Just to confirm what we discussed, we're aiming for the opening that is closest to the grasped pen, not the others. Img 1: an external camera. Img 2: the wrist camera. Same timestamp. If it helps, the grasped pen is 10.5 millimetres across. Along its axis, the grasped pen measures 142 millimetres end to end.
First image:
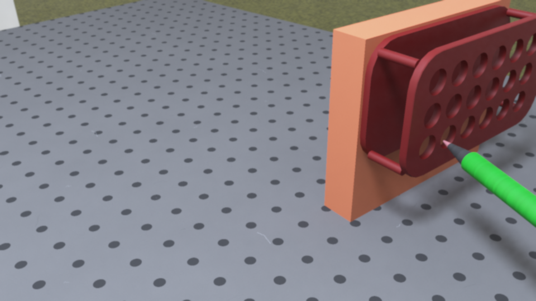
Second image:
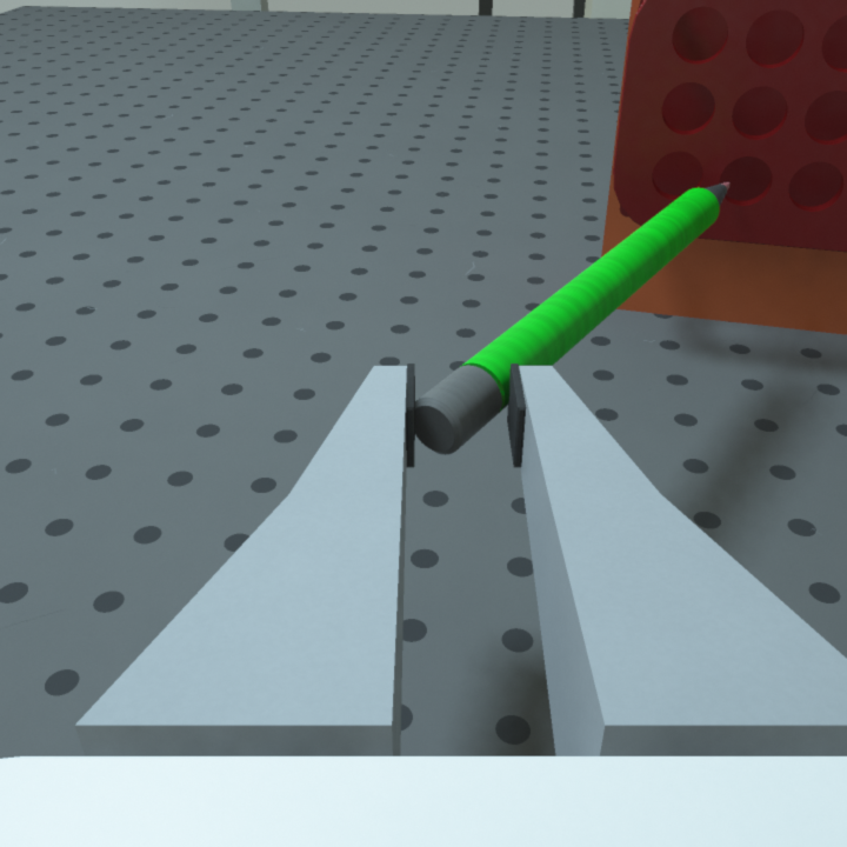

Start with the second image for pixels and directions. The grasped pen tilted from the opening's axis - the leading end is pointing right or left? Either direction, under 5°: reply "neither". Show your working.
Leading end at (728, 184)
50 mm back along its center line: (655, 244)
If it were straight, that would be at (733, 255)
The difference has a component of 76.8 px left
At about 4.61 px/mm, that's 76.8 / 4.61 = 16.7 mm
Its rear end leans asin(16.7 / 50) = 20° that way, so its leading end points right
Answer: Right
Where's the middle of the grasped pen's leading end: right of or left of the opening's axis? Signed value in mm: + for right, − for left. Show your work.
Leading end at (728, 184), opening at (745, 181)
Gap along the axis ≈ 0.3 mm
Pushed straight in, it lands at (728, 183)
Its miss has a component of 17.6 px left
Scale that way ≈ 3.98 px/mm
Offset = 17.6 / 3.98 = 4.4 mm
Answer: -4.4
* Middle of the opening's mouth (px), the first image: (448, 136)
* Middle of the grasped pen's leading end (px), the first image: (443, 141)
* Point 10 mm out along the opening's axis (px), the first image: (465, 143)
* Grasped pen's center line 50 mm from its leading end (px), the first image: (510, 192)
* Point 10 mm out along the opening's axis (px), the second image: (747, 193)
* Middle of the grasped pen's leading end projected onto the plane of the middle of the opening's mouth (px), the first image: (443, 140)
